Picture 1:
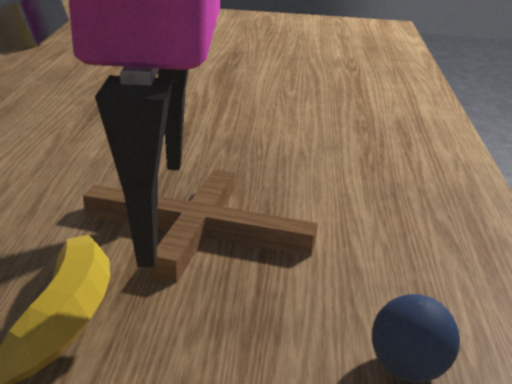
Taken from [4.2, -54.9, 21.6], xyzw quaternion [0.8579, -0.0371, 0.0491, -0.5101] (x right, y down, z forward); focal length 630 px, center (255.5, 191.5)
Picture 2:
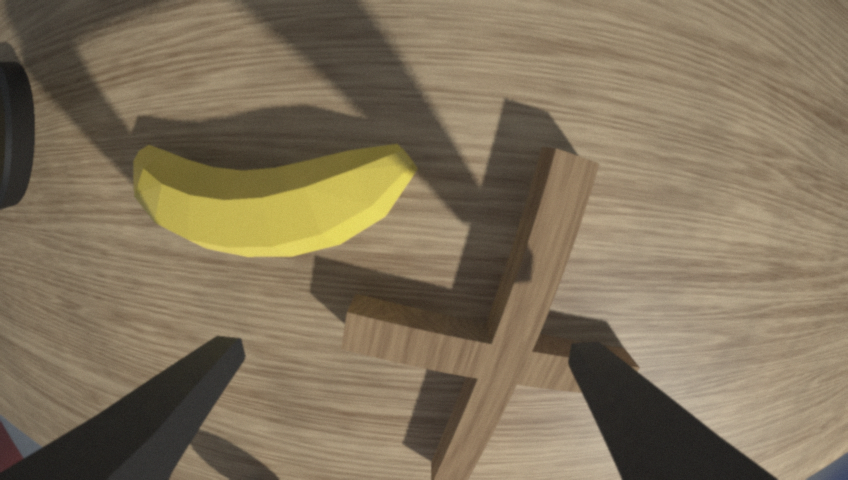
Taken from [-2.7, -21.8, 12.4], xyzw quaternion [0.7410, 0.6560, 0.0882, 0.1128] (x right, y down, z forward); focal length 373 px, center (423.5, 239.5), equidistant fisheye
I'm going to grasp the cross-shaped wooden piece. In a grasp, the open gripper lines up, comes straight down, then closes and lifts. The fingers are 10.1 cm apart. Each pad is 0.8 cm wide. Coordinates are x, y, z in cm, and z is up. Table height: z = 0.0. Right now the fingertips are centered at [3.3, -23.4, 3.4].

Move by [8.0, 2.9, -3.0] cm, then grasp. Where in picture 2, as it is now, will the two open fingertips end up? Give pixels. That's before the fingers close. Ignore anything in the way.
[386, 450] and [593, 439]

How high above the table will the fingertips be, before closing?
0.4 cm

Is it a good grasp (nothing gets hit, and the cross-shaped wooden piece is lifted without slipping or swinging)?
Yes.
